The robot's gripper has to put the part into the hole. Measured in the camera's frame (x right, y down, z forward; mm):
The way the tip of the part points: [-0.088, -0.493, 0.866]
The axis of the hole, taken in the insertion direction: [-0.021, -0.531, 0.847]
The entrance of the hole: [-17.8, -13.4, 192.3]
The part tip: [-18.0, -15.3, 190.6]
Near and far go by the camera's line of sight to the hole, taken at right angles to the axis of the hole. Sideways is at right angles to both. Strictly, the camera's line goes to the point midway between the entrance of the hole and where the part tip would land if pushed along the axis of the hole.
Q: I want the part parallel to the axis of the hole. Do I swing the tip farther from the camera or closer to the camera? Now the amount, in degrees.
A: closer, 3°

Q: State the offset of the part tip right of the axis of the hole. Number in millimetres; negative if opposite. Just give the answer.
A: -0.6

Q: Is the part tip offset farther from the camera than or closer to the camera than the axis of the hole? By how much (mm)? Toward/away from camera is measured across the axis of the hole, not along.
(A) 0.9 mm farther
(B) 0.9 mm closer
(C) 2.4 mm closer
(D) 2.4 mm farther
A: C

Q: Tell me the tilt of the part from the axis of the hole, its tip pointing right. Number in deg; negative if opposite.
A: -3
